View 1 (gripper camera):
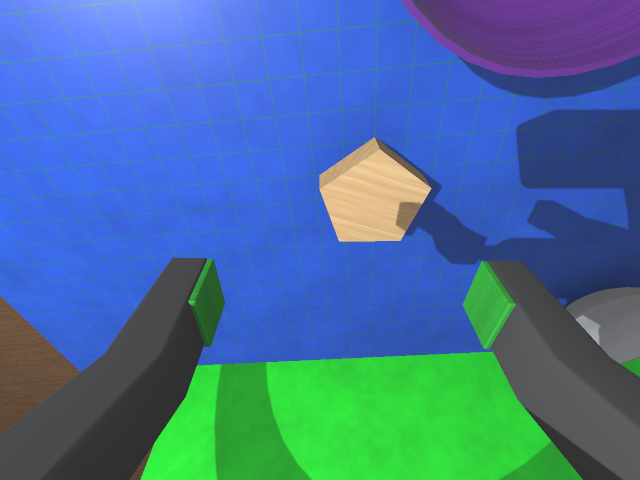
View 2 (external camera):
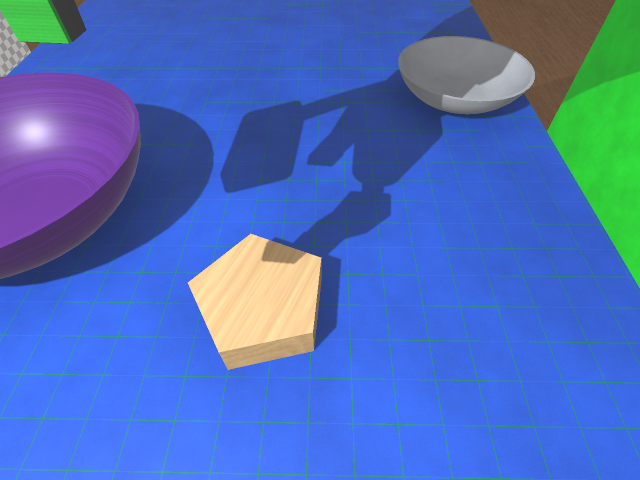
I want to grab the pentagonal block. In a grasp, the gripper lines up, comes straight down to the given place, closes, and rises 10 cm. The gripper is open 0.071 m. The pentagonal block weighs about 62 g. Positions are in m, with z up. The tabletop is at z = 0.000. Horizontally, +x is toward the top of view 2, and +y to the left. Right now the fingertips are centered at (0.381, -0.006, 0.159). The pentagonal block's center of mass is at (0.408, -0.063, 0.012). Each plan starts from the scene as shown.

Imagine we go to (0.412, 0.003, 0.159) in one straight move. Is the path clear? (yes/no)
yes

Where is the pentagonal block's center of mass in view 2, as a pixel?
(261, 298)

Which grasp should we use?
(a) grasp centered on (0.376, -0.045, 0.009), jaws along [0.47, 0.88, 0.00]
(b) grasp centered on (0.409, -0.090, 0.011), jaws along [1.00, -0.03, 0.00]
(b)

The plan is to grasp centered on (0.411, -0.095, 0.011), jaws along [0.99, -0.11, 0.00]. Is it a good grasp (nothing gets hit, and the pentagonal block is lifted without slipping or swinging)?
Yes
